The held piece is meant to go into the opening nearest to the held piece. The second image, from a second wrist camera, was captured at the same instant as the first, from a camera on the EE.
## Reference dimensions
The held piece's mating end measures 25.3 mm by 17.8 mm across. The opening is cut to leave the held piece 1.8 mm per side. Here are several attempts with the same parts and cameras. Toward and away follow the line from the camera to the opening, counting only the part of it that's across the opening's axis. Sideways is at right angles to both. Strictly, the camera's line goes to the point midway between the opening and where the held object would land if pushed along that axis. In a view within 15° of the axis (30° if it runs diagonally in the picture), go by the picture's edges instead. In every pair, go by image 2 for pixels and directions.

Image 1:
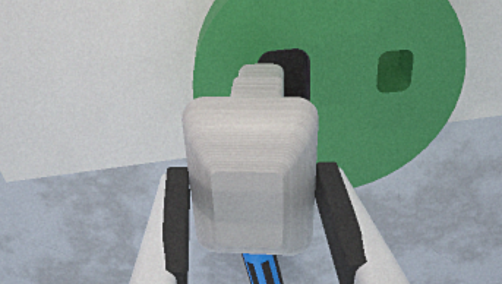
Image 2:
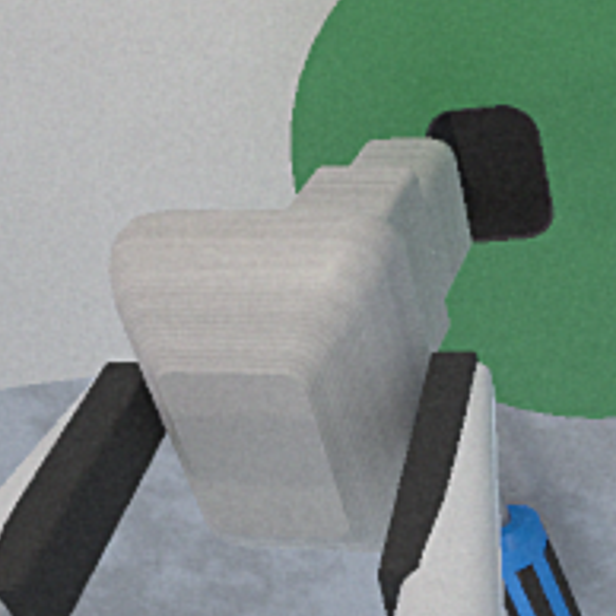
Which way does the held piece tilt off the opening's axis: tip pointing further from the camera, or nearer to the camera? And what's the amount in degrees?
3° nearer

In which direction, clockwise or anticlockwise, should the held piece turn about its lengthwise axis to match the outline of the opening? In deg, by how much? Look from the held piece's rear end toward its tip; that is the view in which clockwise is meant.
2° anticlockwise

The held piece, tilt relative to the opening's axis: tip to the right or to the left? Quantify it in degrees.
6° right

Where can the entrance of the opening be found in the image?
(491, 176)

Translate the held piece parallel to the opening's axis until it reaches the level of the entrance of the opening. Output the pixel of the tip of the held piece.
(435, 158)

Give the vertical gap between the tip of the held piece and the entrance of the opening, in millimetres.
16

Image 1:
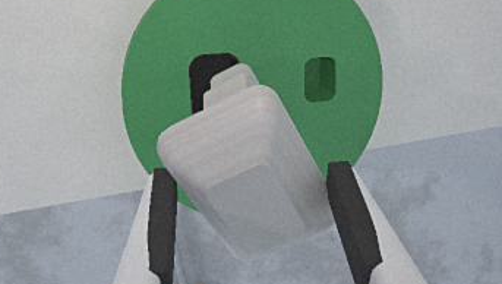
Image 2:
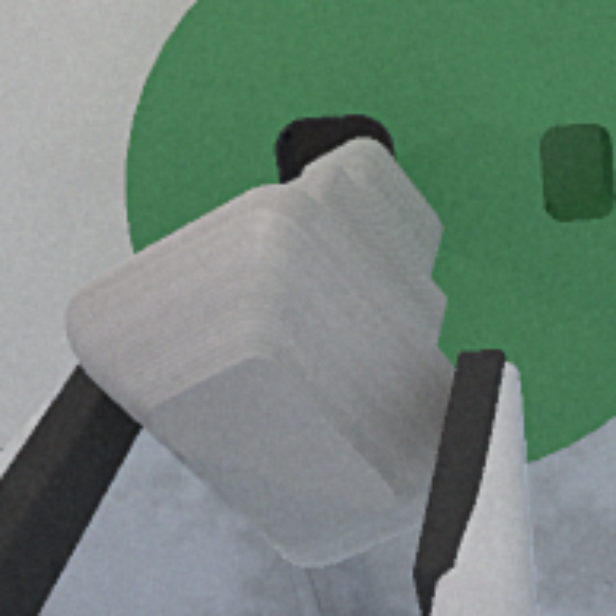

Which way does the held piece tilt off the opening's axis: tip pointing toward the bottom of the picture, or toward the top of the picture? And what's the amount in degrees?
17° up

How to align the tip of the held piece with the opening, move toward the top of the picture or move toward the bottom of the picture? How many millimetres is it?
1 mm down

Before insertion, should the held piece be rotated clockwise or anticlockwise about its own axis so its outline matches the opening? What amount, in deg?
28° clockwise

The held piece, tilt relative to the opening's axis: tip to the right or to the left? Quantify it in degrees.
8° right

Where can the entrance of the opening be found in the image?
(340, 191)

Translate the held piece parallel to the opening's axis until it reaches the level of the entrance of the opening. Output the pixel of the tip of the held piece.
(379, 187)

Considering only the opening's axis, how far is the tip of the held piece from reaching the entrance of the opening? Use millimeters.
Can't tell exactly at this size: roughly 10 to 35 mm. A closer look would help.

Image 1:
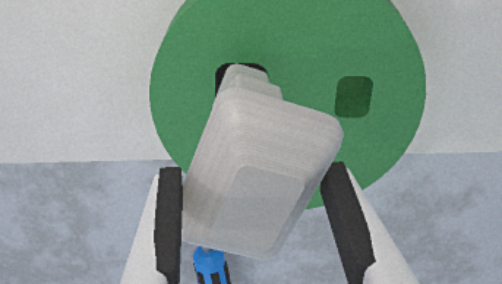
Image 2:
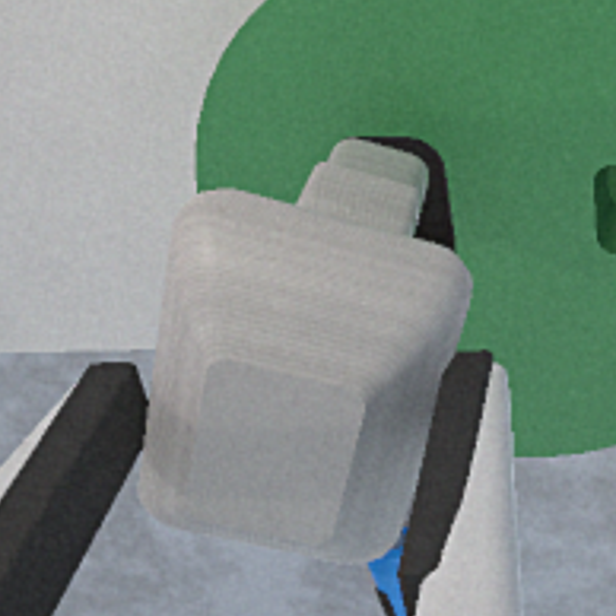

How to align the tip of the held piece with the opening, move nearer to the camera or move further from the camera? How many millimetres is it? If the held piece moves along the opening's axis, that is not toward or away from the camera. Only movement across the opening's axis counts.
5 mm further

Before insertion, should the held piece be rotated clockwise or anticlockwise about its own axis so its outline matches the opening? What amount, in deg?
20° anticlockwise

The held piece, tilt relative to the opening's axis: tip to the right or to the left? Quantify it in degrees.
5° left

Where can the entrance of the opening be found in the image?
(394, 205)

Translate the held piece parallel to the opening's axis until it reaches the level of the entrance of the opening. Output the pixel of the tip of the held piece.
(388, 177)

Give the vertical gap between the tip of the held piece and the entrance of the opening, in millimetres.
10
